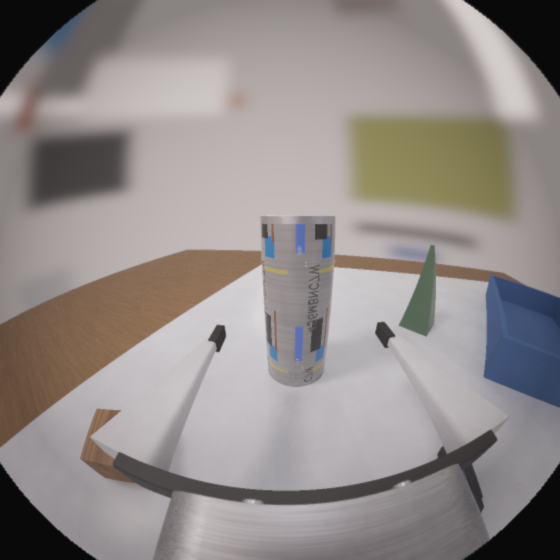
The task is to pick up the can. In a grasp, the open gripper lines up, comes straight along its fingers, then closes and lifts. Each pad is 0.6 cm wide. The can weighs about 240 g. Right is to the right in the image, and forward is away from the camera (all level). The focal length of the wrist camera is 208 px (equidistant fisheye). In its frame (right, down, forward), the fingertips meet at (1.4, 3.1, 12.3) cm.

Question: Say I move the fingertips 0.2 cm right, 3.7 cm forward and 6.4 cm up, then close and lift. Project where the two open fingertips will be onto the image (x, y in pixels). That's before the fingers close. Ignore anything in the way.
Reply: (232, 221) and (365, 221)

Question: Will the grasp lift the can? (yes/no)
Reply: yes
